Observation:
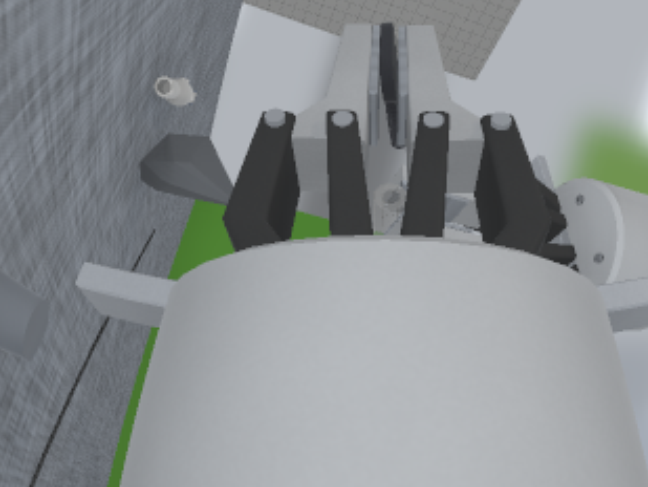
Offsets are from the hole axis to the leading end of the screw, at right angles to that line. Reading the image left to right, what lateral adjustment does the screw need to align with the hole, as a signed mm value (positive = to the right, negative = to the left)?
-2.8 mm

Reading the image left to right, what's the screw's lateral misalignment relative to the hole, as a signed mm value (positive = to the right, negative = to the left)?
+2.8 mm

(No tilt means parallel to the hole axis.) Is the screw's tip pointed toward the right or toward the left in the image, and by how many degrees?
Toward the right, 6.1°

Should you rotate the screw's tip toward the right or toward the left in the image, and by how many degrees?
Toward the left, 6.1°

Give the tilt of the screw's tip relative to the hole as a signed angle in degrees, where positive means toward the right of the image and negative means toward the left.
+6.1°

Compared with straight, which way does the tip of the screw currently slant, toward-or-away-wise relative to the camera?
Away from the camera

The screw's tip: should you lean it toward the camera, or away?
toward
